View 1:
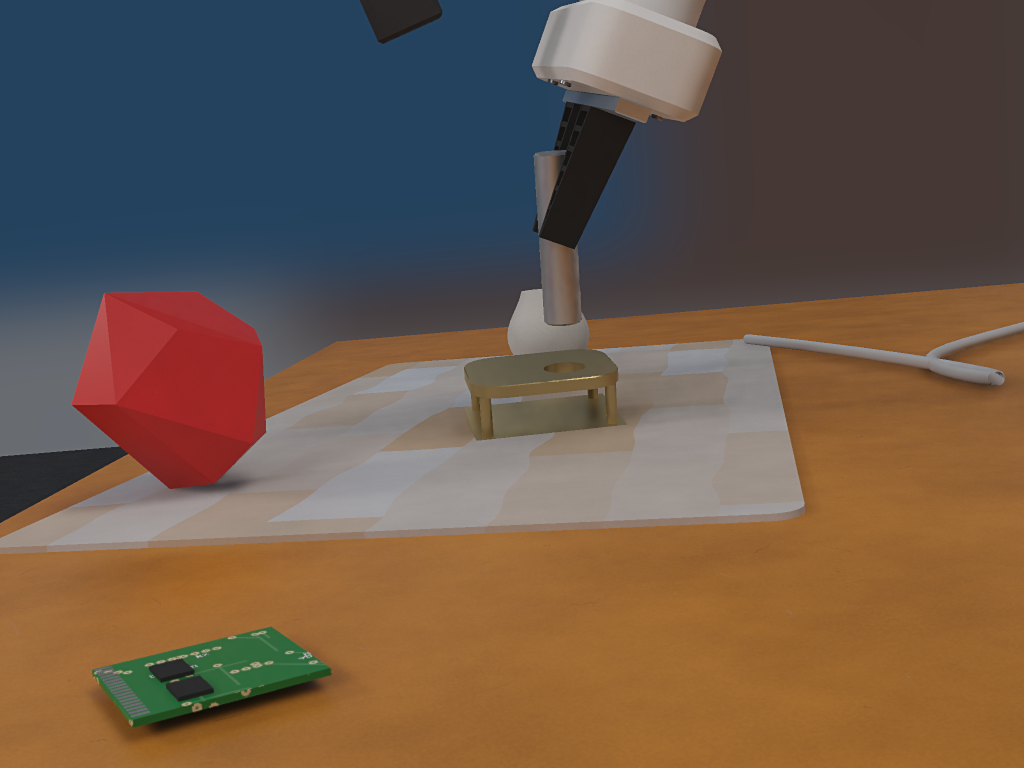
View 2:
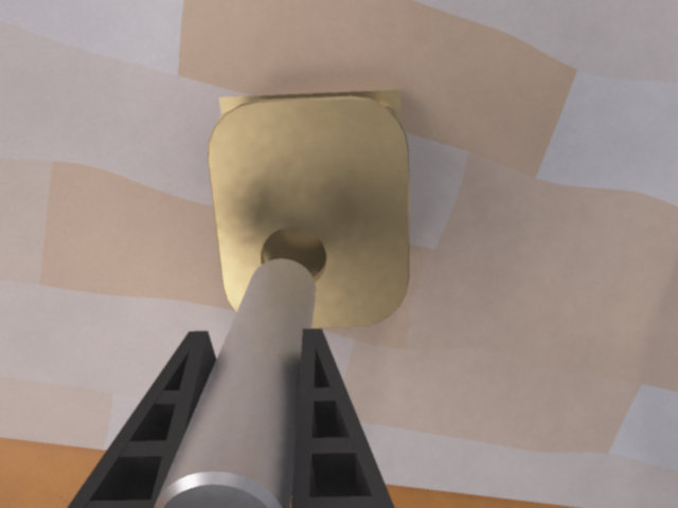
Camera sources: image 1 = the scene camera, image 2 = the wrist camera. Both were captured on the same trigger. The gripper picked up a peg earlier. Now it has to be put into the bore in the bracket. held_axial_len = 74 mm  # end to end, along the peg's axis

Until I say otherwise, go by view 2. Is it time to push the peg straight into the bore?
Yes. It's lined up and straight, so guide it straight in.
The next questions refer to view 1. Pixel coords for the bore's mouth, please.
[564, 367]
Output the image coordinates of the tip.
[563, 322]
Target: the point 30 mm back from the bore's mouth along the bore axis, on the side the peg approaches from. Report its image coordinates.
[560, 301]
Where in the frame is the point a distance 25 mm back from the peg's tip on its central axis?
[559, 266]
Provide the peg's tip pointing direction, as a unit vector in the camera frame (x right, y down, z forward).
[0.07, 0.96, 0.26]
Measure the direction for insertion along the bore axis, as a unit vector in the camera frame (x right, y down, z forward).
[0.07, 0.96, 0.26]
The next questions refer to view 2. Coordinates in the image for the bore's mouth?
[293, 258]
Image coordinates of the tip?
[282, 288]
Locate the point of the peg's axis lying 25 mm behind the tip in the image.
[270, 336]
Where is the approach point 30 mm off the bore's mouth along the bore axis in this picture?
[282, 303]
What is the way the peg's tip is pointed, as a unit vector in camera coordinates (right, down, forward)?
[0.00, -0.33, 0.94]
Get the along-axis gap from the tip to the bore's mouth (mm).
20.7
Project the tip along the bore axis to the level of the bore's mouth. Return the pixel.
[290, 259]
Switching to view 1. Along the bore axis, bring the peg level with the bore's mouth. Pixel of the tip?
[565, 367]
